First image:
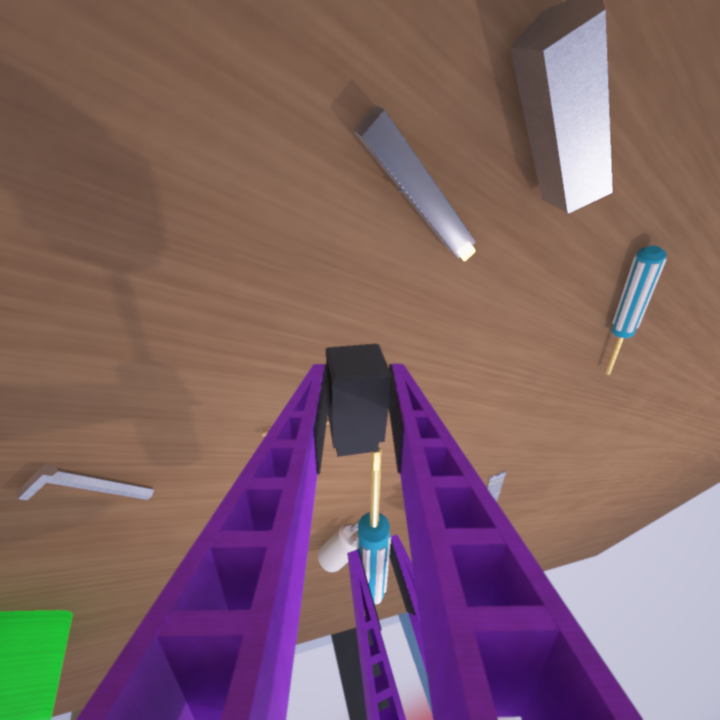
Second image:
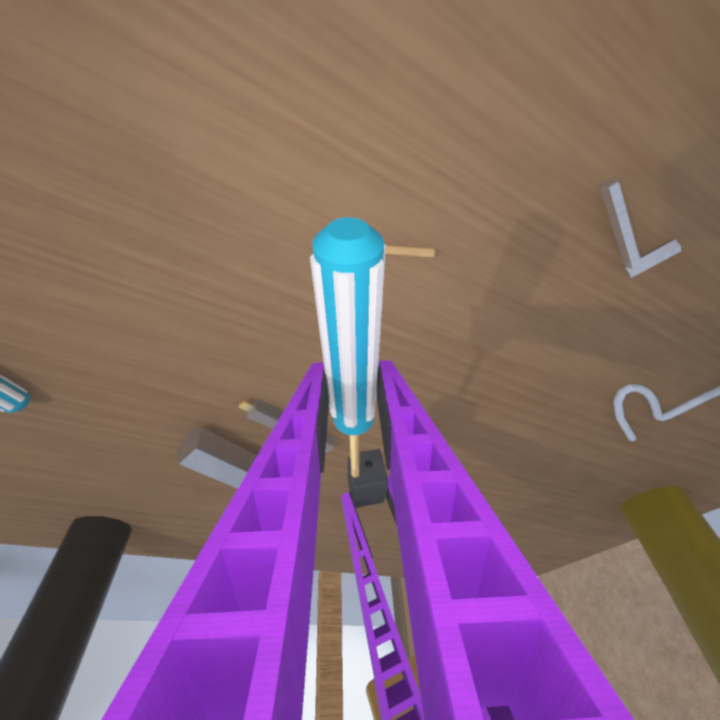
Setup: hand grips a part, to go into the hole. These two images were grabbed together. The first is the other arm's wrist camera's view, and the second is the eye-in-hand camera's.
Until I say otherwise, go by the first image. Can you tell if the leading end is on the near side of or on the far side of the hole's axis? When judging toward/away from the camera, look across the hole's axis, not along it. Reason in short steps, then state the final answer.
The first image: leading end at [376, 449], hole at [354, 438]
The second image: leading end at [355, 473], hole at [368, 463]
Let g be the gap along the axis, d the offset away from the first image's camera, and s the offset to the right in the first image
s ≈ 8.0 mm
In the first image it looks 3.3 mm out along the axis: 0.64 g - 0.76 d + 0.04 s = 3.3
In the second image it looks -5.1 mm out along the axis: 0.41 g + 0.76 d - 0.5 s = -5.1
Solving: g = 1.8 mm, d = -2.4 mm
Final answer: Near side

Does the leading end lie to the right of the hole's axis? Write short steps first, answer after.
Leading end at [376, 449], hole at [354, 438]
Gap along the axis ≈ 1.8 mm
Pushed straight in, it lands at [376, 445]
Its miss has a component of 22.8 px right
Scale that way ≈ 2.84 px/mm
Offset = 22.8 / 2.84 = 8.0 mm
Final answer: Yes

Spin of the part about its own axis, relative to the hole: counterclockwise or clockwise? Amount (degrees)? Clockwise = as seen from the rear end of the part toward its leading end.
Hard to tell from this view: probably between 19° clockwise and 10° counterclockwise. A closer look or another angle would help.

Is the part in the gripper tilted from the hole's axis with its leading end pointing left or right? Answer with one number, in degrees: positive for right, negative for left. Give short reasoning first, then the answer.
Leading end at [376, 449]
50 mm back along its center line: [373, 523]
If it were straight, that would be at [369, 522]
The difference has a component of 4.8 px right
At about 2.29 px/mm, that's 4.8 / 2.29 = 2.1 mm
Its rear end leans asin(2.1 / 50) = 2° that way, so its leading end points left
Final answer: -2
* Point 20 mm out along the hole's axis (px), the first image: [353, 472]
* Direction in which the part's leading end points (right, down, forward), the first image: [0.00, -0.80, -0.60]
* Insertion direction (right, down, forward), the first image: [0.04, -0.80, -0.60]
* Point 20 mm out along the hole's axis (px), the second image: [370, 444]
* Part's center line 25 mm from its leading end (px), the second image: [354, 450]
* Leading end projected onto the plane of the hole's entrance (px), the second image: [355, 475]
